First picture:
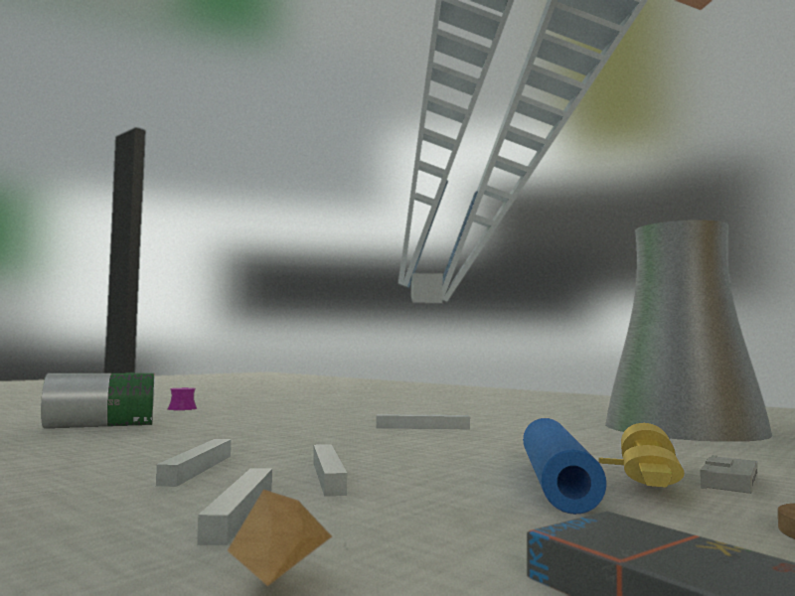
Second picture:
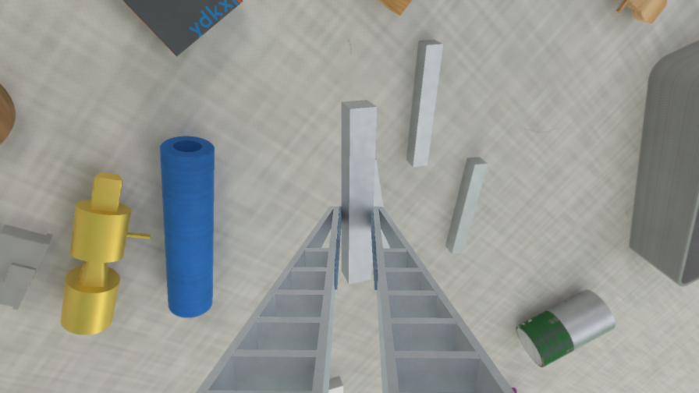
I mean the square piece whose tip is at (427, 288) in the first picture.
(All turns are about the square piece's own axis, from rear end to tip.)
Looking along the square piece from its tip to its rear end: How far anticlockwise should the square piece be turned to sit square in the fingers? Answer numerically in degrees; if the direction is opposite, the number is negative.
-19.7

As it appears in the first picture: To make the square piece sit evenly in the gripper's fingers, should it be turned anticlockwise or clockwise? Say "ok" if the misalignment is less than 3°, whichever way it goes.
Clockwise
